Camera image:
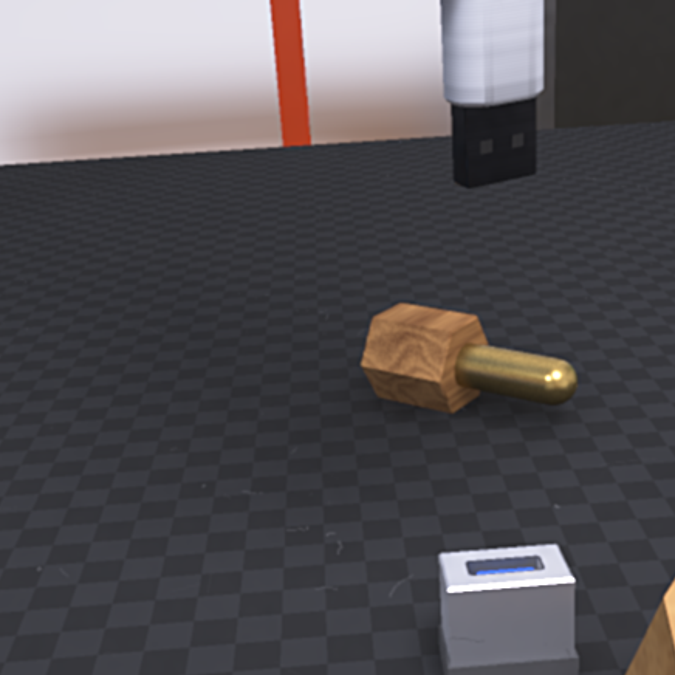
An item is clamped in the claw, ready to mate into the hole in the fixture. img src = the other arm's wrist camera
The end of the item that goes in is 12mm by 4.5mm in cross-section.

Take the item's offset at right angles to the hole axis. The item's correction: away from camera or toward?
Toward the camera.
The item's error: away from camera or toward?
Away from the camera.
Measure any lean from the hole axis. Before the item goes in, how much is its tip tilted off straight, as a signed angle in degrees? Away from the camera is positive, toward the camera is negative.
+8.9°
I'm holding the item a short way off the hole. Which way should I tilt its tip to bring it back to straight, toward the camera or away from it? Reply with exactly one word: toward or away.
toward
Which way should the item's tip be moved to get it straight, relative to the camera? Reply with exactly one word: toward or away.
toward
